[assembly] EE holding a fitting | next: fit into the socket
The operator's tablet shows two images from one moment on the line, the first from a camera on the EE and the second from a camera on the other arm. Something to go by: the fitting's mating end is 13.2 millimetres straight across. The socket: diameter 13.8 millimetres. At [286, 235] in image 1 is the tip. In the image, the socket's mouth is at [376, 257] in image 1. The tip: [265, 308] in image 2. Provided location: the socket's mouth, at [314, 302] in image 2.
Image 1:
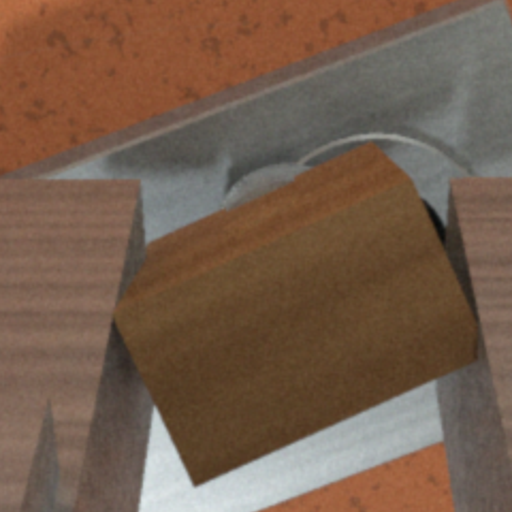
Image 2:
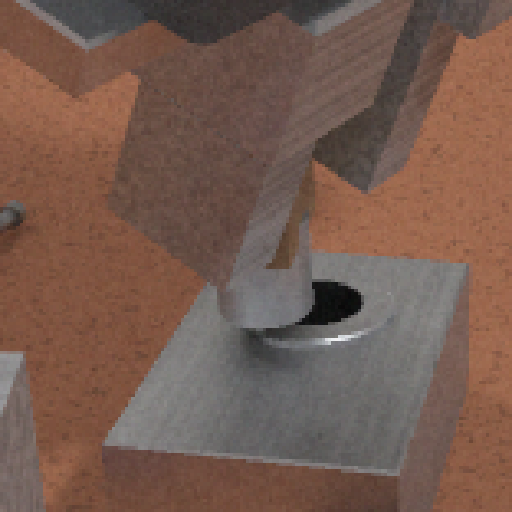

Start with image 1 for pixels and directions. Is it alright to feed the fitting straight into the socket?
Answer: Not yet. Move the fitting 8.2 mm right and 2.5 mm toward the bottom of the picture. Then slide it straight in.
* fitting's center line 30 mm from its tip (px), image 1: [298, 310]
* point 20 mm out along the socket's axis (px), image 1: [402, 313]
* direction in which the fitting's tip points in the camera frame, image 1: [-0.02, -0.07, 1.00]
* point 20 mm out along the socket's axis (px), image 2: [310, 170]
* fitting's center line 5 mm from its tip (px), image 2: [263, 275]
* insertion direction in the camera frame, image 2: [0.01, 0.89, 0.45]
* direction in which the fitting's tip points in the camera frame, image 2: [0.03, 0.90, 0.44]
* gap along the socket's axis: 2.0 mm
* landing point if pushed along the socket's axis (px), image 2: [266, 321]
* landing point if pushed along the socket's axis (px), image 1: [286, 231]
